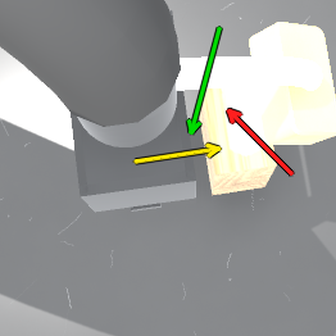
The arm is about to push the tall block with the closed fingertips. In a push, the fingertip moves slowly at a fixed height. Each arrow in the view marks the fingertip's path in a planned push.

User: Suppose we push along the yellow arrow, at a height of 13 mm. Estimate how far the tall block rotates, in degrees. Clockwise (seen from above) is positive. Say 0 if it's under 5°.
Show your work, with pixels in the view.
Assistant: The push goes from (135, 161) to (218, 148).
In the view, it goes mostly right.
The center of mass is at (234, 137). Projected to the push's height, it's at (232, 146).
The push's line passes through the center of mass.
Pushing right, through the center of mass, slides it with almost no turn.
Answer: 0
